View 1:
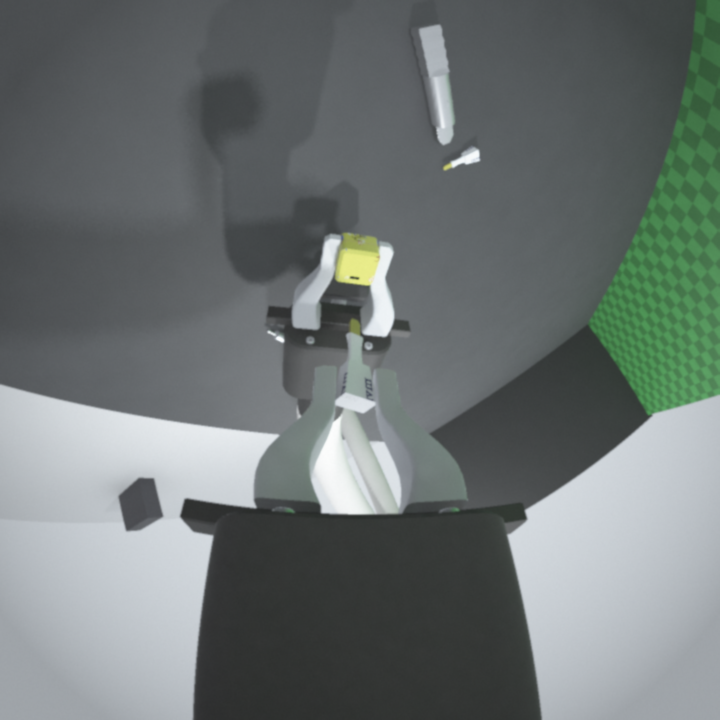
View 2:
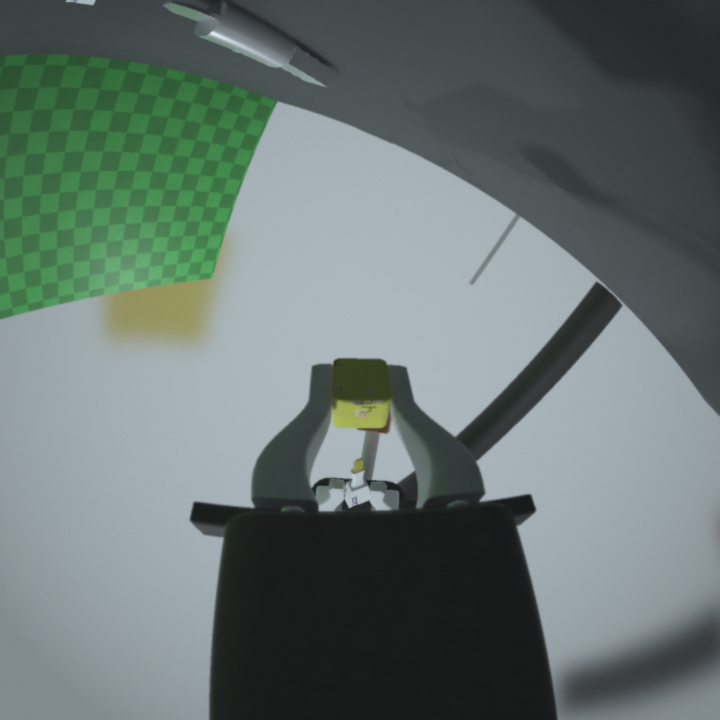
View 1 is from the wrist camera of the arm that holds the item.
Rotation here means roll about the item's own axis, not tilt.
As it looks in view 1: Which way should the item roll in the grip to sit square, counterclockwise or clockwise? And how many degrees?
27.2° counterclockwise
